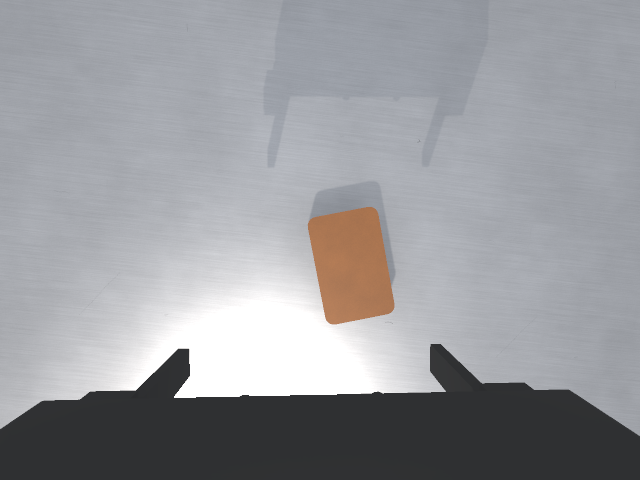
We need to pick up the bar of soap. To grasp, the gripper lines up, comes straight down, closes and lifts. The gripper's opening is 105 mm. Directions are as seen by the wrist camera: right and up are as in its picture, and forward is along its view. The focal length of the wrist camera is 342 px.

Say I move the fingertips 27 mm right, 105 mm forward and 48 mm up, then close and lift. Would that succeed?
Yes

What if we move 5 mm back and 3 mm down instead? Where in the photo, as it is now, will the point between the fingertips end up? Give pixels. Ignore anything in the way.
(310, 369)

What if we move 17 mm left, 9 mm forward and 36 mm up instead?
(274, 275)

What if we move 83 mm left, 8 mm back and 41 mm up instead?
(110, 266)

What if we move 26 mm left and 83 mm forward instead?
(275, 316)
